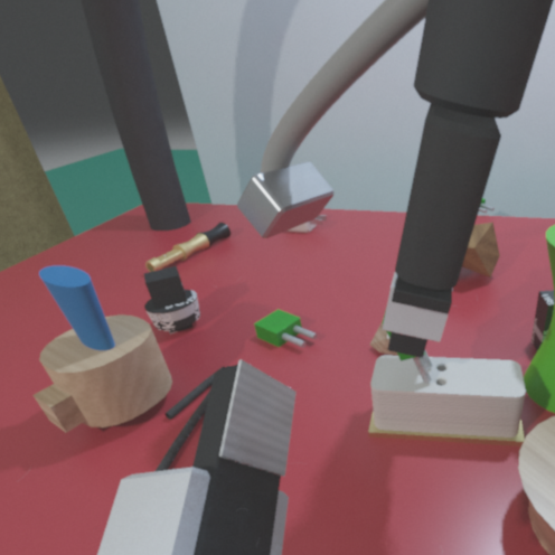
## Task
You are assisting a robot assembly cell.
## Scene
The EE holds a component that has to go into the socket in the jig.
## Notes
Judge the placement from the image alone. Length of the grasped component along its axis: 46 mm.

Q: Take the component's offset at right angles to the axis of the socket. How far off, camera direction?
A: 1.6 mm too close to the camera.
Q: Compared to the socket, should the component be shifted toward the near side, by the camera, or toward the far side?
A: Toward the far side, 1.6 mm.
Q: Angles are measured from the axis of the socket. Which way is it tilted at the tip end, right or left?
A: right
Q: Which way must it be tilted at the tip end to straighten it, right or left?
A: left
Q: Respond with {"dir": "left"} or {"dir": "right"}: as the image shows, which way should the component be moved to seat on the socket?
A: {"dir": "right"}
